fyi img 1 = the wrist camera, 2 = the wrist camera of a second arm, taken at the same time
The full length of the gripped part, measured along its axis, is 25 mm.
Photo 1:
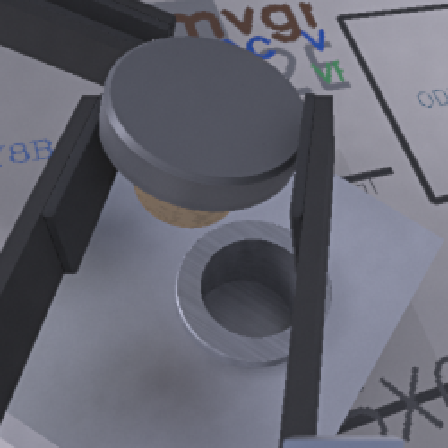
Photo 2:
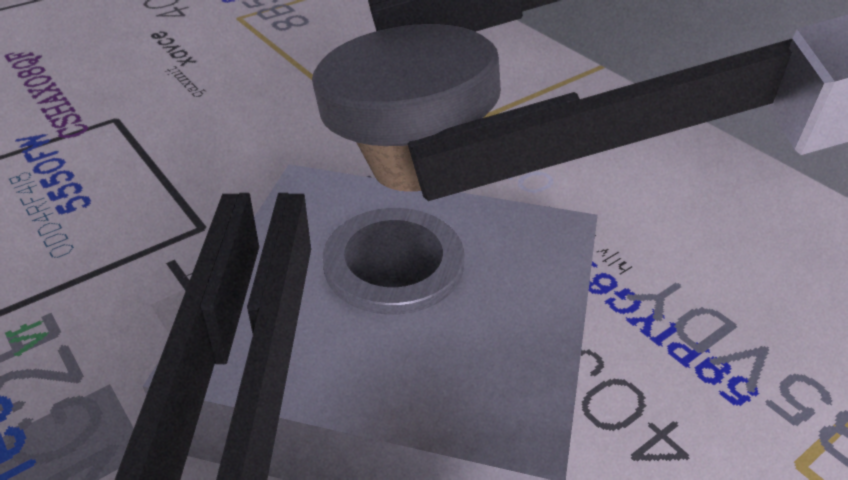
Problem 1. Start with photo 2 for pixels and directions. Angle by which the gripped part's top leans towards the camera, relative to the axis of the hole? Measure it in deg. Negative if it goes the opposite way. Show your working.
Leading end at (419, 165)
20 mm back along its center line: (407, 81)
If it were straight, that would be at (420, 84)
The difference has a component of 4.1 px farther from the camera
At about 2.55 px/mm, that's 4.1 / 2.55 = 1.6 mm
Its top leans asin(1.6 / 20) = 5° that way, so its leading end points closer to the camera
Answer: -5

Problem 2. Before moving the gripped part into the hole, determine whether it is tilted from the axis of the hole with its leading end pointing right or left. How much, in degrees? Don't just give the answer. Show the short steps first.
Leading end at (419, 165)
20 mm back along its center line: (407, 81)
If it were straight, that would be at (420, 84)
The difference has a component of 13.0 px left
At about 4.97 px/mm, that's 13.0 / 4.97 = 2.6 mm
Its top leans asin(2.6 / 20) = 7° that way, so its leading end points right
Answer: Right, 7°

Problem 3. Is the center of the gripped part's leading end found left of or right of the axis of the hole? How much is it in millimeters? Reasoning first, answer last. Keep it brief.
Leading end at (419, 165), hole at (393, 252)
Gap along the axis ≈ 43.6 mm
Pushed straight in, it lands at (418, 301)
Its miss has a component of 24.5 px right
Scale that way ≈ 3.74 px/mm
Offset = 24.5 / 3.74 = 6.6 mm
Answer: Right, 6.6 mm

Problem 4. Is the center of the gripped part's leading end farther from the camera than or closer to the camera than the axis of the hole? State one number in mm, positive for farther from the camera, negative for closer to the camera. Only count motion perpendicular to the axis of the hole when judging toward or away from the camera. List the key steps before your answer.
Photo 2: leading end at (419, 165), hole at (393, 252)
Photo 1: leading end at (186, 187), hole at (255, 286)
Let g be the gap along the axis, d the offset away from photo 2's camera, and s the offset to the right in photo 2
s ≈ 6.6 mm
In photo 2 it looks 18.8 mm out along the axis: 0.73 g + 0.68 d - 0.02 s = 18.8
In photo 1 it looks -19.2 mm across the axis (right is positive): 1.0 d - 0.04 s = -19.2
Solving: g = 43.6 mm, d = -18.9 mm
Answer: -18.9
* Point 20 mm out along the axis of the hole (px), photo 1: (267, 247)
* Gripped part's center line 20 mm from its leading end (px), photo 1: (207, 119)
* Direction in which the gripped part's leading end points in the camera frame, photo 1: [-0.36, 0.66, 0.66]
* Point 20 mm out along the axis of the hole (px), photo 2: (392, 195)
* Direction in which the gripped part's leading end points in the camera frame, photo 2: [0.12, 0.79, 0.61]
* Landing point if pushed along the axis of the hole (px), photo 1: (173, 285)

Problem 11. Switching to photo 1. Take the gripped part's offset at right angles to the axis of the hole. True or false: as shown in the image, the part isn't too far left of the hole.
False

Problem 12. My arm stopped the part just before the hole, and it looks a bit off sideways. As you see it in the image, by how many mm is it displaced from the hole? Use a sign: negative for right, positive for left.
+19.7 mm
